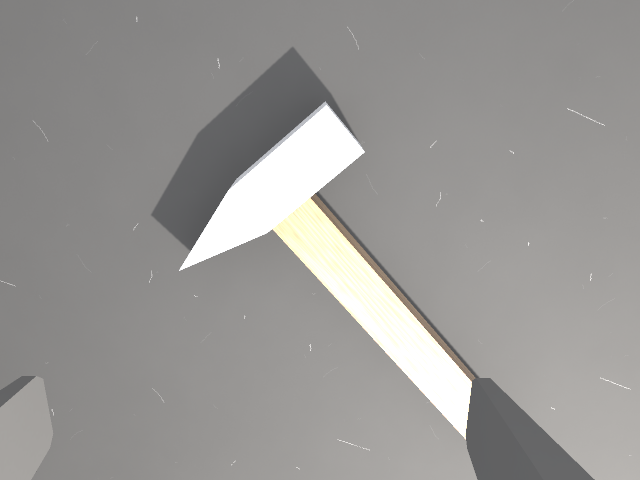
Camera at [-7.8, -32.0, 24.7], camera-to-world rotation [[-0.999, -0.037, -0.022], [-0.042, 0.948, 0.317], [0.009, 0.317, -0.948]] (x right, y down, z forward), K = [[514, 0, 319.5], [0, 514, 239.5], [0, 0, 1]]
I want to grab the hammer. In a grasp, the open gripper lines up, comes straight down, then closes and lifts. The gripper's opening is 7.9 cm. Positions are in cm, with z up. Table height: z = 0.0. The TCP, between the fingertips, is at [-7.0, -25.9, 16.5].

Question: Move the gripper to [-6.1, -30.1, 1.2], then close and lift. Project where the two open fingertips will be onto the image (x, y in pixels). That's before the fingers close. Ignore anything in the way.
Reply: [185, 110] and [364, 112]

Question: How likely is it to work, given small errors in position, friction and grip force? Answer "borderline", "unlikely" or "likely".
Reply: unlikely
